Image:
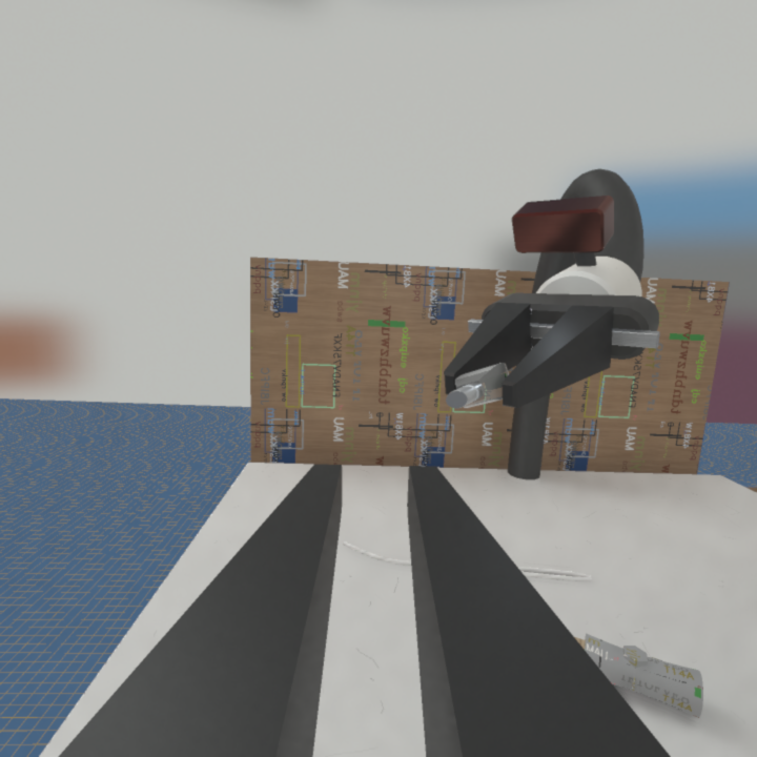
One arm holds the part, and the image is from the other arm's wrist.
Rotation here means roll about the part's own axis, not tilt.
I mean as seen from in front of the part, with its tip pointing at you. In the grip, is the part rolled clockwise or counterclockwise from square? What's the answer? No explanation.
counterclockwise
